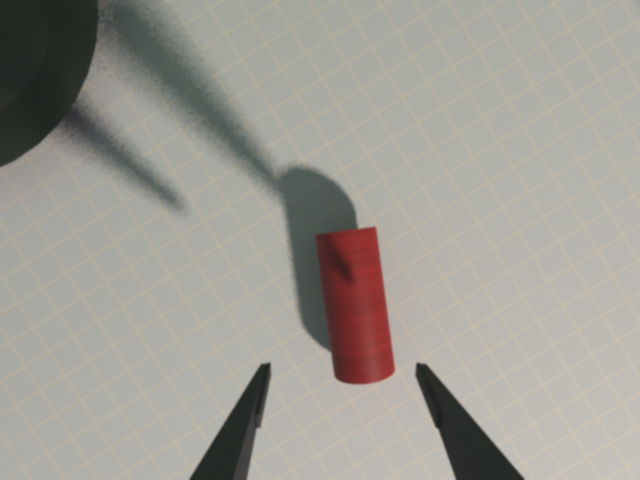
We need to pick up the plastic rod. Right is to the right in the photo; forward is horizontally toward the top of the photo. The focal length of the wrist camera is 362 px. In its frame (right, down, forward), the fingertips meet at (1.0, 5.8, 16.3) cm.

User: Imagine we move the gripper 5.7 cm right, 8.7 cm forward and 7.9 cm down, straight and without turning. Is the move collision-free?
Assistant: No

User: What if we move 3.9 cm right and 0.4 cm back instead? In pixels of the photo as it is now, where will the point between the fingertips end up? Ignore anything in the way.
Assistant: (429, 377)

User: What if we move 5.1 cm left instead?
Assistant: (229, 368)

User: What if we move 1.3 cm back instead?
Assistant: (343, 396)

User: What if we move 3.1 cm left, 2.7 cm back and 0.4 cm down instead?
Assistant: (275, 421)
